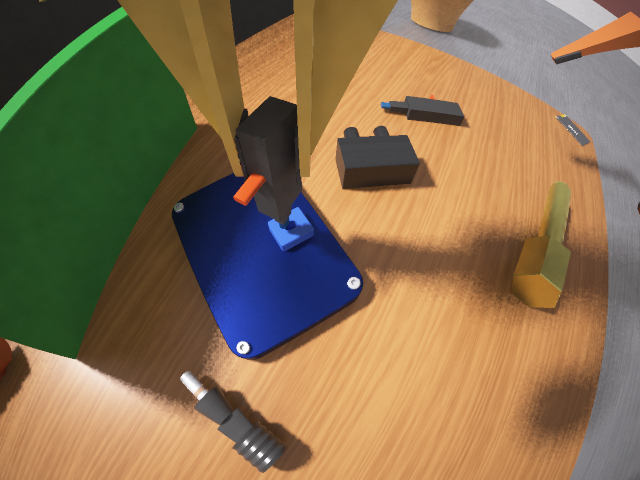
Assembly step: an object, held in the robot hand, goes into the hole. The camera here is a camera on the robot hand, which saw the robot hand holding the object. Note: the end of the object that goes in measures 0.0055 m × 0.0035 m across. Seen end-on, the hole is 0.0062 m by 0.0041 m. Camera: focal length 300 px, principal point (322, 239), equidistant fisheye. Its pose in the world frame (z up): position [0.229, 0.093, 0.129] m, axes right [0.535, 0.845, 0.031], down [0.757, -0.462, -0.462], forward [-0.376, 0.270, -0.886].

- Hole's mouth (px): (290, 225)
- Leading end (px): (284, 223)
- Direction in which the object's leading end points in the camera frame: [-0.03, 0.44, 0.90]
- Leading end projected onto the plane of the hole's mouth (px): (285, 228)
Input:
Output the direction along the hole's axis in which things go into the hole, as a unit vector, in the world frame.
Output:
[0.00, 0.00, -1.00]
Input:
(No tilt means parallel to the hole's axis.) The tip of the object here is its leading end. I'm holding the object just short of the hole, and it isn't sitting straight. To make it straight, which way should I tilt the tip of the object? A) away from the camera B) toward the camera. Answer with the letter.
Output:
B
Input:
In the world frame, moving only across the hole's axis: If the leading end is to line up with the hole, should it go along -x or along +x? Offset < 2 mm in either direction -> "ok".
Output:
ok
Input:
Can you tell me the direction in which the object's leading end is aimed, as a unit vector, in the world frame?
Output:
[-0.02, 0.02, -1.00]
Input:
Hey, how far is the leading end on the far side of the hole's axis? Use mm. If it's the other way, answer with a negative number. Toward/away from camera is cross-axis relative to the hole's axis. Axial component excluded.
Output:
-1.1
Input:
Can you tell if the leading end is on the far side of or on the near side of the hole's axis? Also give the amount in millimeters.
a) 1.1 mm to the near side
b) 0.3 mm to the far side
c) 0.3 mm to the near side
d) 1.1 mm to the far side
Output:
a
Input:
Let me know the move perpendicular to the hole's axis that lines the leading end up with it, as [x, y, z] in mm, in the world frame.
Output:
[-0.1, 2.7, 0.0]
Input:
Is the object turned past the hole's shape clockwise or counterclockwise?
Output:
counterclockwise
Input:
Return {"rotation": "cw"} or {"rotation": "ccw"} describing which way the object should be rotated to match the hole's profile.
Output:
{"rotation": "cw"}
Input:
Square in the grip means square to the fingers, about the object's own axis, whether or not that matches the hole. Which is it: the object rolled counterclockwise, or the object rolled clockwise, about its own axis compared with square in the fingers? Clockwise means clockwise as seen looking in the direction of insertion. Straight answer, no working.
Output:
Clockwise
